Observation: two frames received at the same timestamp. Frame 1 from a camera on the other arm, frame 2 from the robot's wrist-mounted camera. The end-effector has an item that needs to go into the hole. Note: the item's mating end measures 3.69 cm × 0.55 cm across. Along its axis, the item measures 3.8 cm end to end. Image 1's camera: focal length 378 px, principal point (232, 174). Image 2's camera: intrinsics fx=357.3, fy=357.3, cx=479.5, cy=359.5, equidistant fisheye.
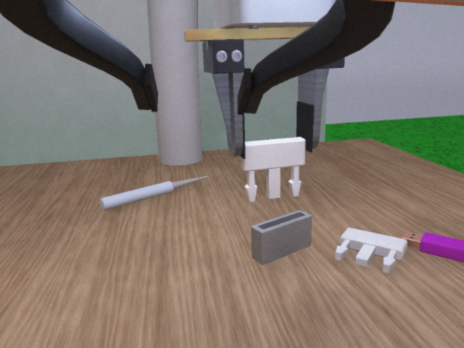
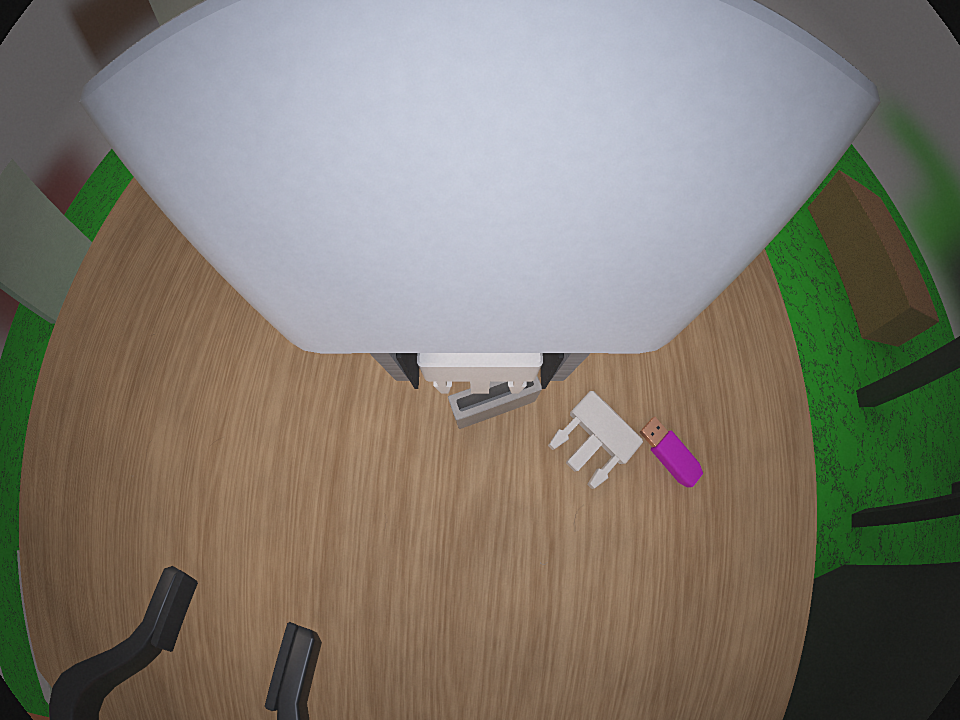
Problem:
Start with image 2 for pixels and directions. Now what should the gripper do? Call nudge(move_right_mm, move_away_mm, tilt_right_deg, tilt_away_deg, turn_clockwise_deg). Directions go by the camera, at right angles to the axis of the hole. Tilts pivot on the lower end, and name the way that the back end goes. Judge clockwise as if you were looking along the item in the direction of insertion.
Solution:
nudge(7.1, 3.6, 0, 0, -20)
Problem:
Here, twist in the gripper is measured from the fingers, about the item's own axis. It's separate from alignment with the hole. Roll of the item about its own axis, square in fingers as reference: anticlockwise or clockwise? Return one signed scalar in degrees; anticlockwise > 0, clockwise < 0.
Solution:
0
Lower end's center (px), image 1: (273, 197)
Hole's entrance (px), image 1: (282, 220)
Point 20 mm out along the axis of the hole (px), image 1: (282, 192)
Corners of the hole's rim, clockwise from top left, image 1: (256, 226), (299, 212), (306, 214), (263, 229)
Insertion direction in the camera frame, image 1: [0.04, 0.95, 0.30]
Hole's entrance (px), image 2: (495, 392)
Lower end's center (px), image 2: (480, 387)
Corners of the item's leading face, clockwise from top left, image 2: (440, 381), (519, 381), (519, 393), (440, 393)
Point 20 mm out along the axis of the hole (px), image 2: (497, 379)
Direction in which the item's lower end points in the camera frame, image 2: [0.00, 0.36, 0.93]
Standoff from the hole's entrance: 18.5 mm
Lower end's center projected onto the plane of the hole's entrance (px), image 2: (480, 398)
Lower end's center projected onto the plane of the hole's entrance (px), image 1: (273, 223)
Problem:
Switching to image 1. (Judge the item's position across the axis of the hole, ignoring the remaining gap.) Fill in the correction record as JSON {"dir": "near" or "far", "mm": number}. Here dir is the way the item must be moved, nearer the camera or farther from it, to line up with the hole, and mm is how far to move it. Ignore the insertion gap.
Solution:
{"dir": "far", "mm": 5.4}
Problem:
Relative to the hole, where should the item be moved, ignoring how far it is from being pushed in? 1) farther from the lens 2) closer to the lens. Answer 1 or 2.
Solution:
1
